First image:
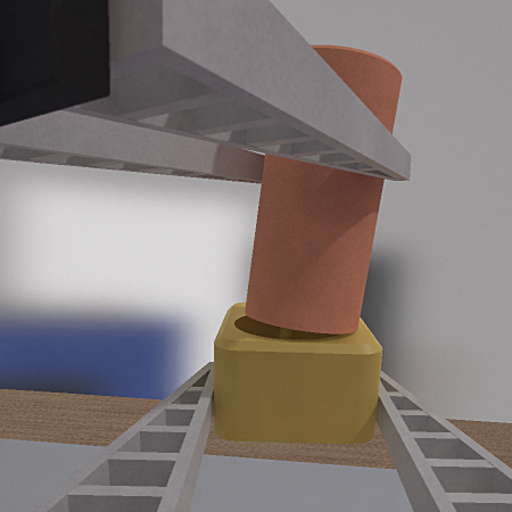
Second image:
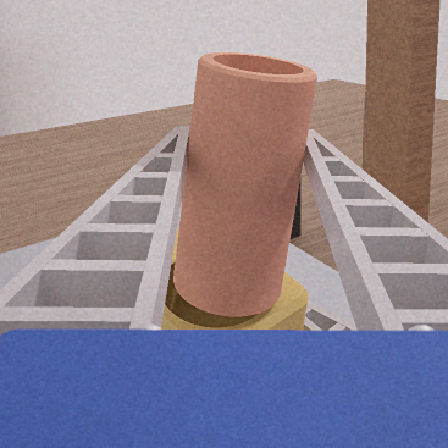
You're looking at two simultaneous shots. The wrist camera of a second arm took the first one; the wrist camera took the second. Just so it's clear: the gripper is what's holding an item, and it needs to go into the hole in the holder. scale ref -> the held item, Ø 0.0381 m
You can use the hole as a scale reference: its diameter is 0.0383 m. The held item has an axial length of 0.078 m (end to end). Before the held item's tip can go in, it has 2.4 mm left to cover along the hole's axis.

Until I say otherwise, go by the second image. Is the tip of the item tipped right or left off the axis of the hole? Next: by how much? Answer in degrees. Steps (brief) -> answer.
Tip at (227, 280)
50 mm back along its center line: (246, 147)
If it were straight, that would be at (240, 154)
The difference has a component of 6.0 px right
At about 3.09 px/mm, that's 6.0 / 3.09 = 1.9 mm
Its back end leans asin(1.9 / 50) = 2° that way, so its tip points left
Final answer: 2° left
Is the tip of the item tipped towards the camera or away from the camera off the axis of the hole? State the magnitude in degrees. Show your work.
Tip at (227, 280)
50 mm back along its center line: (246, 147)
If it were straight, that would be at (240, 154)
The difference has a component of 8.0 px away from the camera
At about 1.38 px/mm, that's 8.0 / 1.38 = 5.8 mm
Its back end leans asin(5.8 / 50) = 7° that way, so its tip points towards the camera
Final answer: 7° towards
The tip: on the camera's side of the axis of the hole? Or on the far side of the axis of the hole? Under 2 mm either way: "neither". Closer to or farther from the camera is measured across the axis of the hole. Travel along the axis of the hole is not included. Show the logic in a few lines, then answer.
The second image: tip at (227, 280), hole at (214, 285)
The first image: tip at (301, 319), hole at (290, 324)
Let g be the gap along the axis, d the offset away from the second image's camera, and s the offset to the right in the second image
s ≈ 4.5 mm
In the second image it looks 2.0 mm out along the axis: 0.76 g + 0.65 d - 0.01 s = 2.0
In the first image it looks 3.6 mm across the axis (right is positive): 0.66 d + 0.75 s = 3.6
Solving: g = 2.4 mm, d = 0.3 mm
Final answer: neither
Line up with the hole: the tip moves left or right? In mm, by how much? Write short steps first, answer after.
Tip at (227, 280), hole at (214, 285)
Gap along the axis ≈ 2.4 mm
Pushed straight in, it lands at (227, 286)
Its miss has a component of 12.6 px right
Scale that way ≈ 2.83 px/mm
Offset = 12.6 / 2.83 = 4.5 mm
Final answer: 4.5 mm left
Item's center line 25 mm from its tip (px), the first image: (312, 244)
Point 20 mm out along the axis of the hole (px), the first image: (292, 265)
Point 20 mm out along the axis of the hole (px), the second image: (218, 238)
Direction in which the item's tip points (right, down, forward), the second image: [-0.13, 0.96, 0.24]
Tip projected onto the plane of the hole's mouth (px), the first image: (300, 326)
